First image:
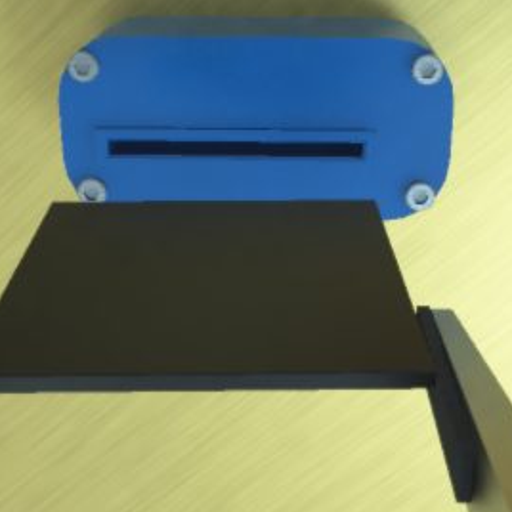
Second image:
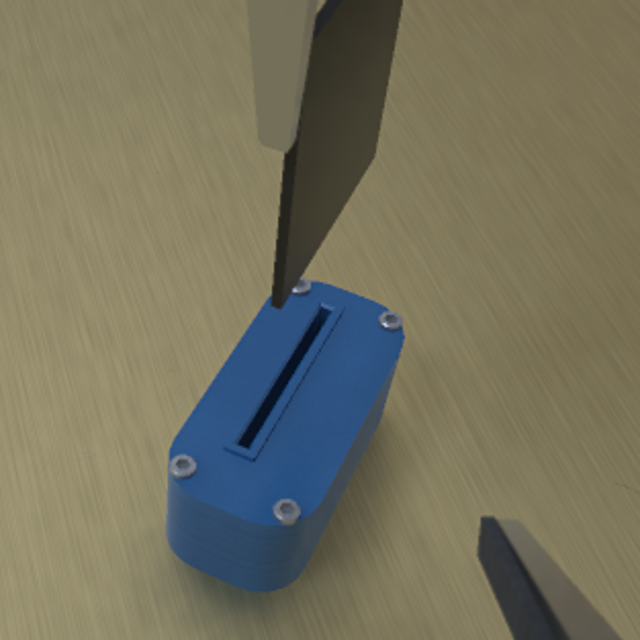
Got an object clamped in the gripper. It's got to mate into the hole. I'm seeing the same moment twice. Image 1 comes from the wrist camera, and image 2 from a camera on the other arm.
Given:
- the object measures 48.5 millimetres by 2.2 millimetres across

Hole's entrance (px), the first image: (234, 149)
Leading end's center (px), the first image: (214, 207)
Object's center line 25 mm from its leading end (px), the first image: (208, 270)
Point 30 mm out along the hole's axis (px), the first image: (221, 196)
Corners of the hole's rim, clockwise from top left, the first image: (106, 141), (363, 143), (362, 158), (107, 155)
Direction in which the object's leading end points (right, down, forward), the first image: [-0.02, -0.40, 0.92]
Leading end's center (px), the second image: (325, 227)
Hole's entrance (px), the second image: (287, 372)
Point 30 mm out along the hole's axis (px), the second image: (304, 275)
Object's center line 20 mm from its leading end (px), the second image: (337, 144)
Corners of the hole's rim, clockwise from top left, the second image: (321, 304), (332, 308), (248, 447), (237, 442)
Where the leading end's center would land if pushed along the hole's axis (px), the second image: (297, 376)
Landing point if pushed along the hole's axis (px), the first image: (235, 135)
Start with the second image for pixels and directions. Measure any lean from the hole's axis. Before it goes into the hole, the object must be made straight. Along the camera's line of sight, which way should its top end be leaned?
Away from the camera
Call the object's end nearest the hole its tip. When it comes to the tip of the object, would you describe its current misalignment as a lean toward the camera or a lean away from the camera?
Away
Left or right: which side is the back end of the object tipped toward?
Left
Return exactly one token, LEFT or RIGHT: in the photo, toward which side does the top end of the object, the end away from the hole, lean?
LEFT
